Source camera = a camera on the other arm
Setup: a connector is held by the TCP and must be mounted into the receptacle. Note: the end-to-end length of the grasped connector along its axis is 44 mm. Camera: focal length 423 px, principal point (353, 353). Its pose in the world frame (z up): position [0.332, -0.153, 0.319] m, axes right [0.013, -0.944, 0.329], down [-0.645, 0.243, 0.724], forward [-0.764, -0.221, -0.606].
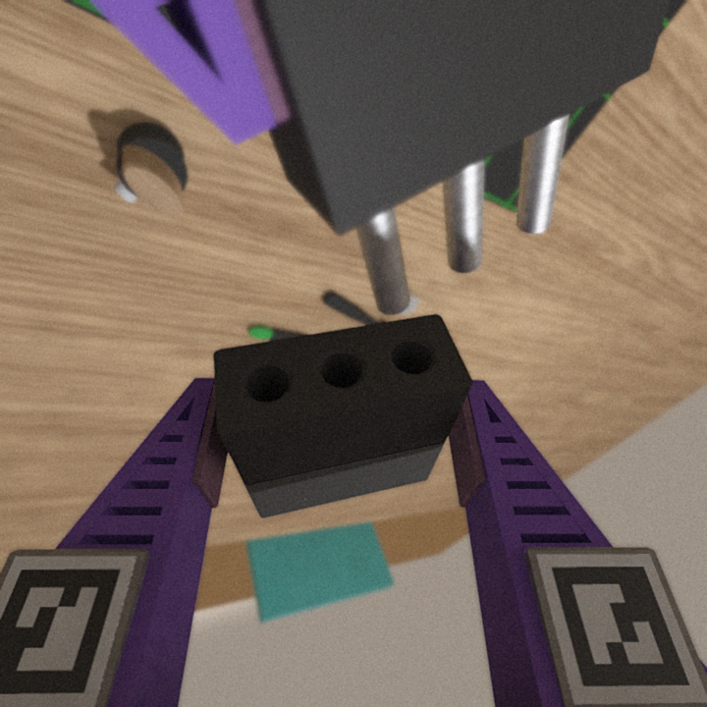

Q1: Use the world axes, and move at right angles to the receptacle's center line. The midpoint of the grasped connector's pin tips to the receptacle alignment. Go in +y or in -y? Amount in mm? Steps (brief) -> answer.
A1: Move right ≈ -15.5 mm, along [-0.03, -0.86, 0.50]
Move away from the camera ≈ -10.3 mm, along [0.05, -0.50, -0.86]
y: -15.5 × -0.86 + -10.3 × -0.5 = 18.5 mm
So: +y, 18.5 mm
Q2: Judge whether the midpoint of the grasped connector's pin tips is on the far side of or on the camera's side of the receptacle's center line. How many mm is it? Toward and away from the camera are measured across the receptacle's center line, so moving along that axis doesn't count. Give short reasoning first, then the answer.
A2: Tip at (464, 261), receptacle at (341, 367)
Gap along the axis ≈ 16.4 mm
Pushed straight in, it lands at (441, 335)
Its miss has a component of 48.7 px away from the camera
Scale that way ≈ 4.71 px/mm
Offset = 48.7 / 4.71 = 10.3 mm
So: far side, 10.3 mm
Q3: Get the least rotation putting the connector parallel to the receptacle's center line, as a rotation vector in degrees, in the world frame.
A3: [1, -5, -14]
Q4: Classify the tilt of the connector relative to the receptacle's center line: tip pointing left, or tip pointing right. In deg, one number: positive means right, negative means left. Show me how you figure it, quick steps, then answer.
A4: Tip at (464, 261)
20 mm back along its center line: (461, 118)
If it were straight, that would be at (511, 112)
The difference has a component of 48.2 px left
At about 9.73 px/mm, that's 48.2 / 9.73 = 5.0 mm
Its tail end leans asin(5.0 / 20) = 14° that way, so its tip points right
So: 14
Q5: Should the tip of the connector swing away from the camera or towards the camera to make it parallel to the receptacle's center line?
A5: towards
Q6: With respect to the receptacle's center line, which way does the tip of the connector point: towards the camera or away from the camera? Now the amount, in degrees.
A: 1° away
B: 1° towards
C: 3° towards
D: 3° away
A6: D
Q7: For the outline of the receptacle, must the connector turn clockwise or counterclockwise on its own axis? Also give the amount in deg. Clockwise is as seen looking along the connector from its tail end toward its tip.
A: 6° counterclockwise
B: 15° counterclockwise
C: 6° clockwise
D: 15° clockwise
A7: D
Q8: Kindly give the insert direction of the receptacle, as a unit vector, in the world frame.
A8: [-1.00, 0.00, -0.06]
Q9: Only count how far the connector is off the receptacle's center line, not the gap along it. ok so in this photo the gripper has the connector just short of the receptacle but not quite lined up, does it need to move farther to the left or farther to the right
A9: farther to the left
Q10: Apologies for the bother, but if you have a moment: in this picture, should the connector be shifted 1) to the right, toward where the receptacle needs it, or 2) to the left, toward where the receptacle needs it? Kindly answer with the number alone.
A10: 2
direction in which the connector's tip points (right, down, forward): [0.22, 0.58, 0.78]
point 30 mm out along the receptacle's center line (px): (344, 203)
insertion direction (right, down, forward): [-0.03, 0.60, 0.80]
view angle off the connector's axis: 48°
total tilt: 15°
